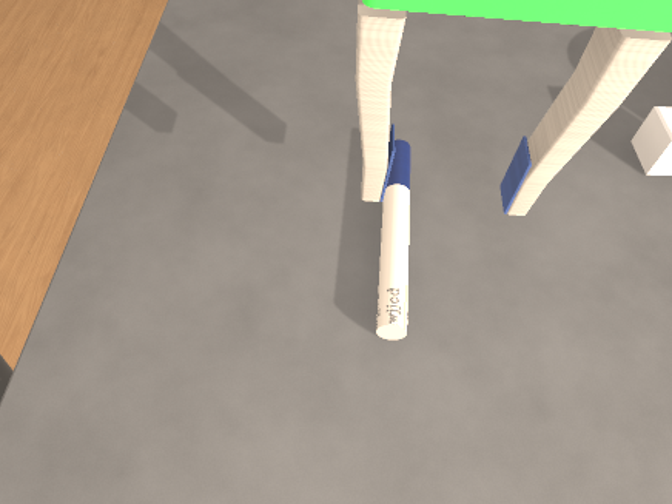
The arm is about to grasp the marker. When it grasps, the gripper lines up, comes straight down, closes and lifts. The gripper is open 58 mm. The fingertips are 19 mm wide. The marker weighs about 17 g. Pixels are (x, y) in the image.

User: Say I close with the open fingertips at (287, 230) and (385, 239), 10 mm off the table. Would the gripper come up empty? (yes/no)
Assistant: yes
